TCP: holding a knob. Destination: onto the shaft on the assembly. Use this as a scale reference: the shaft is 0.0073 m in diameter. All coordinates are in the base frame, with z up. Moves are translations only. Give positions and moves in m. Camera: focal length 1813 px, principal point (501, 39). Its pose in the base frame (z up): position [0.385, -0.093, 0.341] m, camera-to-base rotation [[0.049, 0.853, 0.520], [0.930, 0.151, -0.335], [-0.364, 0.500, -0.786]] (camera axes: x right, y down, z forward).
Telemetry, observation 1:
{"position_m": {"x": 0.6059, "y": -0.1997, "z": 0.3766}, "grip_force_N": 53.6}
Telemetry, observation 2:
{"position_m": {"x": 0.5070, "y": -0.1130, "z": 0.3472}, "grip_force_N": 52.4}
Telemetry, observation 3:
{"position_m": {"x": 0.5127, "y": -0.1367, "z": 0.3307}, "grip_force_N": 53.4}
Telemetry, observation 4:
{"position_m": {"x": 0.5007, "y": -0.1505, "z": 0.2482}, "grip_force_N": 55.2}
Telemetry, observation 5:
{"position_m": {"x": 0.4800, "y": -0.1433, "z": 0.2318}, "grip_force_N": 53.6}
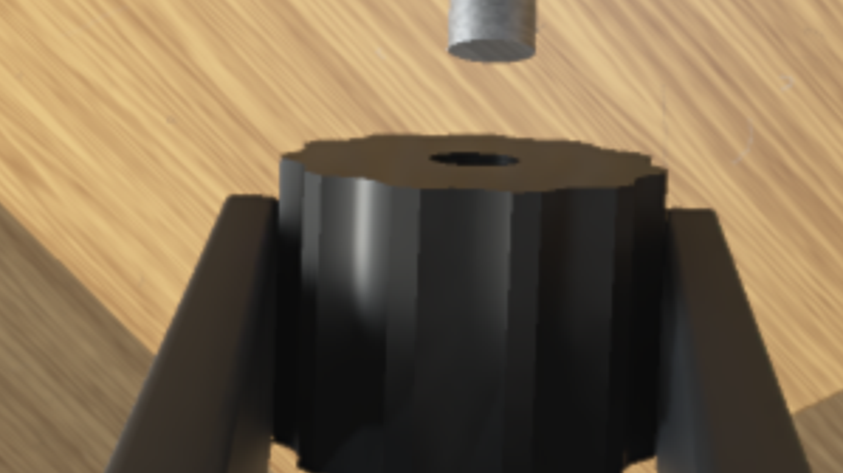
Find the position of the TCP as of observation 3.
{"x": 0.5127, "y": -0.1367, "z": 0.3307}
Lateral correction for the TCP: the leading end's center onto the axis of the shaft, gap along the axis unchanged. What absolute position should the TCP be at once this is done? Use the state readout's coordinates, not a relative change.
{"x": 0.4798, "y": -0.1421, "z": 0.2316}
